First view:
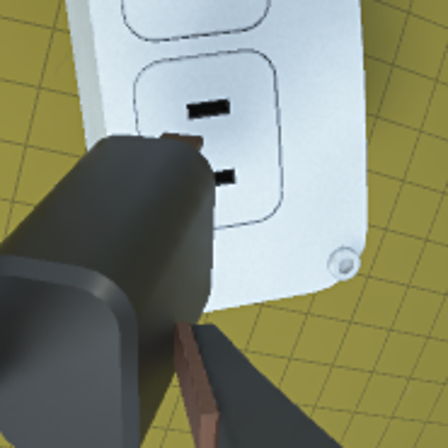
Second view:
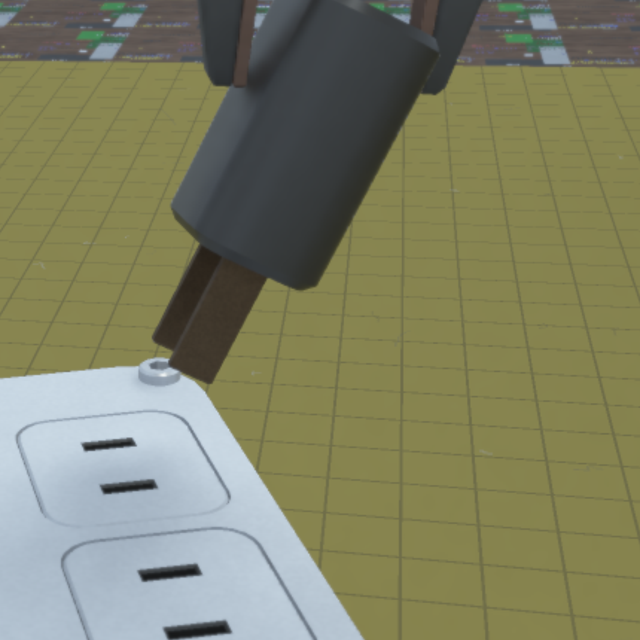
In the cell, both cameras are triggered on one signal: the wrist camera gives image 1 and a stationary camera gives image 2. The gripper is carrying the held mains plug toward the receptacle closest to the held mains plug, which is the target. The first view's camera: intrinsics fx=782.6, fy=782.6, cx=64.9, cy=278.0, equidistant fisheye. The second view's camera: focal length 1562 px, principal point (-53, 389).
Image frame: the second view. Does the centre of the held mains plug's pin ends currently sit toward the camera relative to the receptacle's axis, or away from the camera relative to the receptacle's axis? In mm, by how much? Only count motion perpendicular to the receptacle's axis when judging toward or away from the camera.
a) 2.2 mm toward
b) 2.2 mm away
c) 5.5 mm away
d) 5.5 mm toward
b

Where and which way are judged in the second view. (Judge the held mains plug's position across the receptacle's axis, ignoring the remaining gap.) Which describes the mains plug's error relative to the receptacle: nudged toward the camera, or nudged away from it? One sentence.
It's nudged away from the camera.

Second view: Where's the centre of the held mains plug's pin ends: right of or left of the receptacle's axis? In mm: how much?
Right, 8.3 mm

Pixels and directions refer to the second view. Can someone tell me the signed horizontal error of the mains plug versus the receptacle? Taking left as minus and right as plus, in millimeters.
+8.3 mm

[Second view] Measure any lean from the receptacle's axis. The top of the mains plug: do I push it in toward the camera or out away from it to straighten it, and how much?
In toward the camera, 14 degrees

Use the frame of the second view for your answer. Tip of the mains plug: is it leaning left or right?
Left.

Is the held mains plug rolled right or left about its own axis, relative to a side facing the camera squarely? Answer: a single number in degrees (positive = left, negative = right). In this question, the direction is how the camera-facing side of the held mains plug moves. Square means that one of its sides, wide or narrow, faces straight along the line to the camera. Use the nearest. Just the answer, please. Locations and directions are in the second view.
-17
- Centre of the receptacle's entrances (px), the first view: (212, 144)
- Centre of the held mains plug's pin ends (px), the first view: (183, 175)
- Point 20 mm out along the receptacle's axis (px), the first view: (246, 176)
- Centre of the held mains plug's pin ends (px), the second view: (179, 362)
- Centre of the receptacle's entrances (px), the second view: (118, 465)
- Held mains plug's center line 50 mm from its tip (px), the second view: (357, 19)
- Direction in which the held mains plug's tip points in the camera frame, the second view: [-0.42, 0.88, 0.24]
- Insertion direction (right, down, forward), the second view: [0.05, 0.90, 0.43]
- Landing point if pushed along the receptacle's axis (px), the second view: (178, 458)
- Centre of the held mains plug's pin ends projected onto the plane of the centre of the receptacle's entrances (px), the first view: (164, 152)
